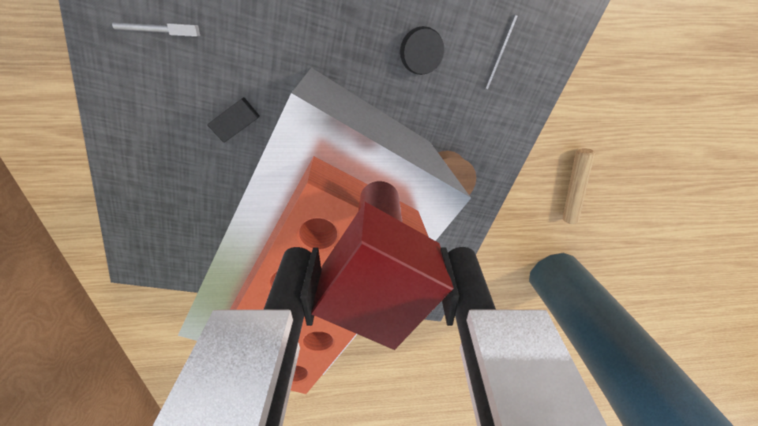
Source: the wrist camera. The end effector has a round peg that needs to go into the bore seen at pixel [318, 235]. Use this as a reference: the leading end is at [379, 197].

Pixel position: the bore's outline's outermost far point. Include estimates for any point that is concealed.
[319, 250]

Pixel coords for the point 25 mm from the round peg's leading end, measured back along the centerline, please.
[379, 220]

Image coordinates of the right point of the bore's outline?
[337, 235]

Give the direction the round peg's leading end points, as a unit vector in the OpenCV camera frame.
[0.00, -0.46, 0.89]

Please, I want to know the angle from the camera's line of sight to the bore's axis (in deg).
35

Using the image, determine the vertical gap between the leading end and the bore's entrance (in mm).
7.5

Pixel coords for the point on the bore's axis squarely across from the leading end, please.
[317, 243]

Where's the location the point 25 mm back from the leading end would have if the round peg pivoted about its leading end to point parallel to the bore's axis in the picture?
[384, 223]

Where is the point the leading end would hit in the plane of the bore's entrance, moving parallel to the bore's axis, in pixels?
[378, 191]

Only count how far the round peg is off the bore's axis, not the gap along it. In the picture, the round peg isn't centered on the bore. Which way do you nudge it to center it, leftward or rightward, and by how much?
Leftward, 34.0 mm

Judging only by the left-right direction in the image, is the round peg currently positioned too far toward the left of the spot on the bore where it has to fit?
No

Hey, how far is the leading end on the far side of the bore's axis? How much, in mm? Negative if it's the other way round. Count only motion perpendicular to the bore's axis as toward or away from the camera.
-28.4
